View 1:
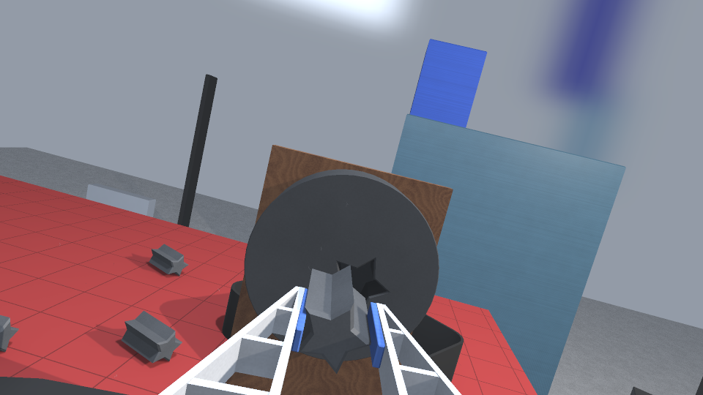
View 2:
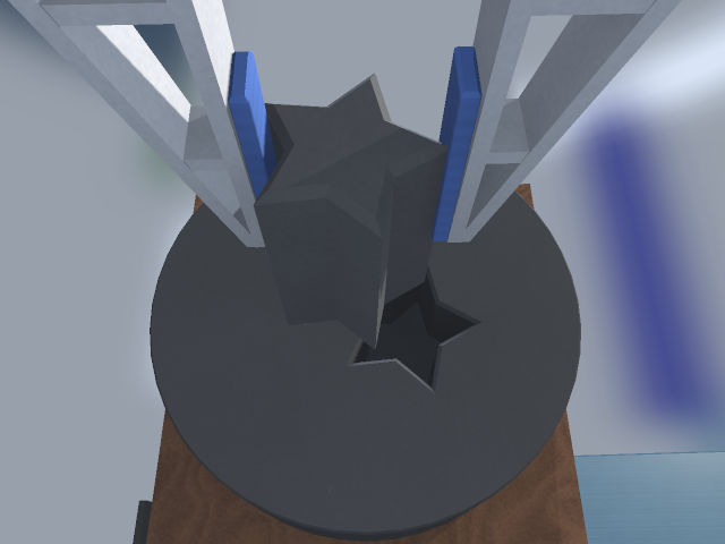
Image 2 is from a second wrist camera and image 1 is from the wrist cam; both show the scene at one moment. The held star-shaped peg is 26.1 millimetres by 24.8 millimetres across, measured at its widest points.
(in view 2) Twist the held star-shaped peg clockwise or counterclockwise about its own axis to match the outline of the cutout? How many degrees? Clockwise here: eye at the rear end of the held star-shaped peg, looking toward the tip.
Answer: Clockwise, 1°
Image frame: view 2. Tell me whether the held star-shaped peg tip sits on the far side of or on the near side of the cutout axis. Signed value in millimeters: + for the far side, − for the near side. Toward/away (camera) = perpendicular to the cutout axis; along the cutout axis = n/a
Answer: 0.1
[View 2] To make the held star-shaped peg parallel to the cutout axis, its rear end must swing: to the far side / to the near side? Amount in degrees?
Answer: 0°
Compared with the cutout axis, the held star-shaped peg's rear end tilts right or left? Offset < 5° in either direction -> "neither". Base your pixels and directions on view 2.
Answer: neither
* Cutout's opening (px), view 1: [357, 285]
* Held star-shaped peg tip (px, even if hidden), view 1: [333, 290]
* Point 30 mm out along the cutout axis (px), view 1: [361, 312]
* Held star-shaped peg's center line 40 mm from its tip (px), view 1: [332, 336]
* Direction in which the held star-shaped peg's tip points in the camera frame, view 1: [-0.03, -0.15, 0.99]
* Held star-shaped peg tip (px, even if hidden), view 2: [350, 286]
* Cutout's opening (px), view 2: [407, 323]
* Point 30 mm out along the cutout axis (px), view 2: [418, 254]
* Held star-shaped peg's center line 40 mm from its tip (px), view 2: [344, 150]
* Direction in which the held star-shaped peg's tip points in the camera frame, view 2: [0.00, 0.45, 0.89]
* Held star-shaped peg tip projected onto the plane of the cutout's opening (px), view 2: [351, 318]
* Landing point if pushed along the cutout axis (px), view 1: [334, 277]
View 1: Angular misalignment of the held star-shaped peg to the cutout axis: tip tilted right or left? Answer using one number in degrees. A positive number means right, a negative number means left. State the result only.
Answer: 0
